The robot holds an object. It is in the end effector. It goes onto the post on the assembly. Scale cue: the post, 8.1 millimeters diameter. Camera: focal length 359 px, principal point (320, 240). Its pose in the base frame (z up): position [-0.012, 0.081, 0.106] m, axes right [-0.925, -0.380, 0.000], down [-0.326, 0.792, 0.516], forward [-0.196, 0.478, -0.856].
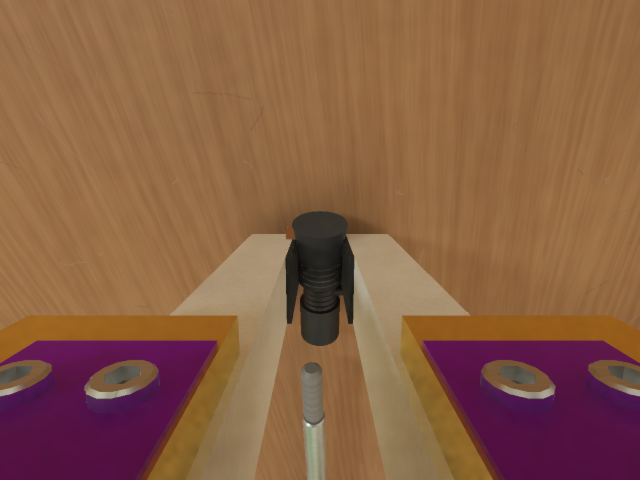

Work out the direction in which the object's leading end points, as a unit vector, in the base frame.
[-0.38, 0.92, 0.00]

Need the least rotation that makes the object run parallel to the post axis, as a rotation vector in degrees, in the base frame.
[0, 0, 1]

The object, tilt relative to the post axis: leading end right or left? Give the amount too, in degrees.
Left, 1°

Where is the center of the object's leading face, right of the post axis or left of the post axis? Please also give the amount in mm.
Right, 3.7 mm

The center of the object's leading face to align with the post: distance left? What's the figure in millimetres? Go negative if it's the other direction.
3.7

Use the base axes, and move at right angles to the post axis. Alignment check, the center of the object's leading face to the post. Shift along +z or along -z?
+z

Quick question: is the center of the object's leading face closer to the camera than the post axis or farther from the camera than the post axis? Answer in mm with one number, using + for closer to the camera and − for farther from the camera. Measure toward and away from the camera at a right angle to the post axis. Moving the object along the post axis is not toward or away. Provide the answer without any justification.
-4.4

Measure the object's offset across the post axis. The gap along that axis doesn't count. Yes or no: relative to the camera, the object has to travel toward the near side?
Yes

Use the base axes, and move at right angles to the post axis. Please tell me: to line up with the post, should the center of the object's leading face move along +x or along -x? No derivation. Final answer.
+x
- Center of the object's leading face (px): (319, 332)
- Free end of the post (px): (311, 368)
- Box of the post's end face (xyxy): [304, 362, 318, 373]
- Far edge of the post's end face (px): (311, 362)
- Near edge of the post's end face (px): (311, 373)
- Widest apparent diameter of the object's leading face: 38 px
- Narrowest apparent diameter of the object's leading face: 28 px
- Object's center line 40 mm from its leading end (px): (319, 238)
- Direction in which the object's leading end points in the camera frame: [0.00, 0.86, 0.52]
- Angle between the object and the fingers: 70°
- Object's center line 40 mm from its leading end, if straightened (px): (317, 238)
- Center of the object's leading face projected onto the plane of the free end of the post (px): (320, 358)
